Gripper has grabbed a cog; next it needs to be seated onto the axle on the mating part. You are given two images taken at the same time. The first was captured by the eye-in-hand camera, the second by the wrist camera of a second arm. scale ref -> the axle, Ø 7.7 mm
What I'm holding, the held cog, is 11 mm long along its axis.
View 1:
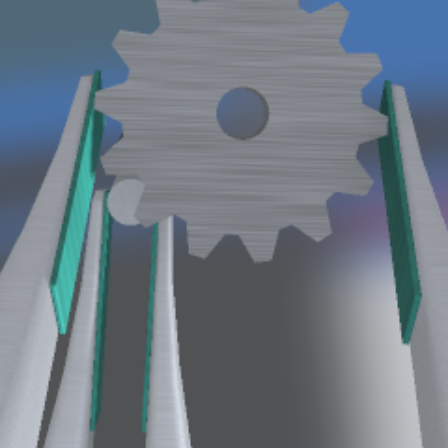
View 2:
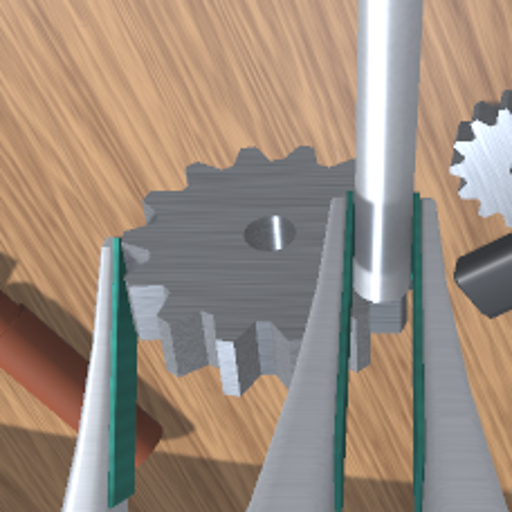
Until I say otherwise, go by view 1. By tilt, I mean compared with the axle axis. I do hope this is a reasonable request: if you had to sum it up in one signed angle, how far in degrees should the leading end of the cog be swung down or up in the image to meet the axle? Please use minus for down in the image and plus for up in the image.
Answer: +5.2°
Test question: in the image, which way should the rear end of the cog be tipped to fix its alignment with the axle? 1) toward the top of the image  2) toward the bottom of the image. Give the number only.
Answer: 2
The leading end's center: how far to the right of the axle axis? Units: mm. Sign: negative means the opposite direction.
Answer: 17.9
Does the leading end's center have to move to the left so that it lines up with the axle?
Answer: Yes
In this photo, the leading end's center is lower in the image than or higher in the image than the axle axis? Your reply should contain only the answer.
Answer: Higher
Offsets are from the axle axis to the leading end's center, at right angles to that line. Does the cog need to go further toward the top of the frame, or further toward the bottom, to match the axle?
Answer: Further toward the bottom
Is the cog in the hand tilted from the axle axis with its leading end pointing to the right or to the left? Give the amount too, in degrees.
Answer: Right, 1.5 degrees
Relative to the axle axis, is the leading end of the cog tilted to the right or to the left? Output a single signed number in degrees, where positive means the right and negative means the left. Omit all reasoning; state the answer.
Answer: 1.5
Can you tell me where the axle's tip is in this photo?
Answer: (130, 202)
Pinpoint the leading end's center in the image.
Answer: (239, 113)
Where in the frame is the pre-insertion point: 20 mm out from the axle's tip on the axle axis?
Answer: (123, 229)
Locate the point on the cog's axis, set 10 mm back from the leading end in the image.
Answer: (242, 113)
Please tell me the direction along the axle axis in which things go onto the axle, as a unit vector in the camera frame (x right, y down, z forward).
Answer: [-0.07, -0.03, 1.00]
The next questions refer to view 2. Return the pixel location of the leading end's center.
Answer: (270, 233)
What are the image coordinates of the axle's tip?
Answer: (381, 284)
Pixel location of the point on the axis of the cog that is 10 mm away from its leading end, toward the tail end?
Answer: (274, 280)
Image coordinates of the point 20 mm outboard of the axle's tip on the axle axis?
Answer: (377, 389)
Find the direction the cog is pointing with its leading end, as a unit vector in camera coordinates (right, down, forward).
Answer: [0.01, -0.80, -0.60]
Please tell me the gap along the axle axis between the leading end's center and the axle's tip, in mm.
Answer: 3.8 mm
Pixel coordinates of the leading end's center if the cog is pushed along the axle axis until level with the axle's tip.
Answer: (269, 213)
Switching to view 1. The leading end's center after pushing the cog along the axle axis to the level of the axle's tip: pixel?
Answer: (238, 110)
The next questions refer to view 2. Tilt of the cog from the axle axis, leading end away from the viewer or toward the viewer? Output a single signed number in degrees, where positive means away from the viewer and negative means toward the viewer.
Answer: -5.0
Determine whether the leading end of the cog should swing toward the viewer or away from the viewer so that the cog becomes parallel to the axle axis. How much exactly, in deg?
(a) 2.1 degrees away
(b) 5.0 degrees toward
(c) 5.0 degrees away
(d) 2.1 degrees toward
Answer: c
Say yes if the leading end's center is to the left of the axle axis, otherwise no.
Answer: Yes
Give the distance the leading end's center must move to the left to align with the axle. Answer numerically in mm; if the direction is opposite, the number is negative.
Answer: -16.0
